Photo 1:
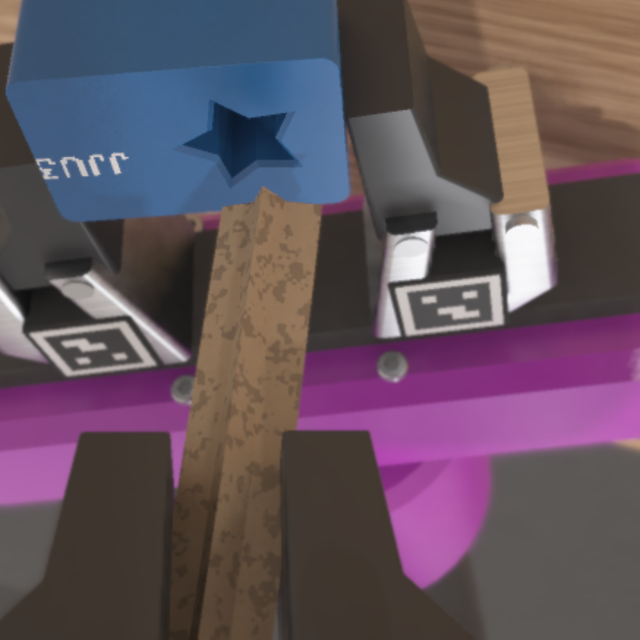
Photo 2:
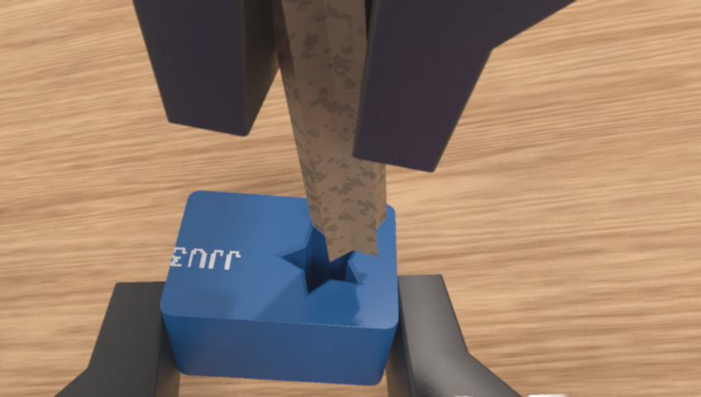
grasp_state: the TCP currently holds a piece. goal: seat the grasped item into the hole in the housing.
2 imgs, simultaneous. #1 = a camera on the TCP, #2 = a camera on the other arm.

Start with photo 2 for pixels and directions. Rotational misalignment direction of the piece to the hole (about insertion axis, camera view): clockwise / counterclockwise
clockwise

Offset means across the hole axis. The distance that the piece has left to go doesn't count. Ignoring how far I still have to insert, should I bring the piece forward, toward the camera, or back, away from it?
I should bring it back.

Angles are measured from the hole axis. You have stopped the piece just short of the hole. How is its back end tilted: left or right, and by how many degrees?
Left, 8°

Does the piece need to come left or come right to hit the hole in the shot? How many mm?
Left, 4 mm

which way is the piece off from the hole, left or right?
right

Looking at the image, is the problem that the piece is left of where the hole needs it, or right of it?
It's right of it.

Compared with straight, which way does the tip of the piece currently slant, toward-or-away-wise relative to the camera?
Away from the camera
